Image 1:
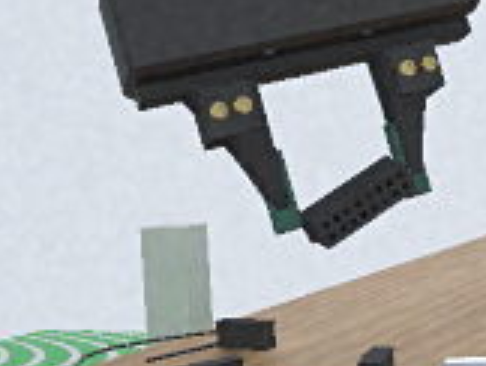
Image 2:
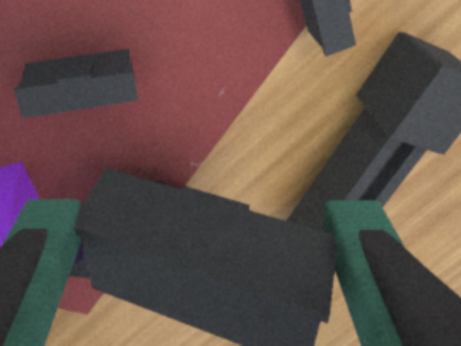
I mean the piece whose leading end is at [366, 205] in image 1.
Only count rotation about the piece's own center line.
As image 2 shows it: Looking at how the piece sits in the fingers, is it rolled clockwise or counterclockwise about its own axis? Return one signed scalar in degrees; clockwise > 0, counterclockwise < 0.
18.9
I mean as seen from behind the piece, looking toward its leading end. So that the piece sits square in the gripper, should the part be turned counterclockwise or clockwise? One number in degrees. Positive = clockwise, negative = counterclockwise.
-18.9
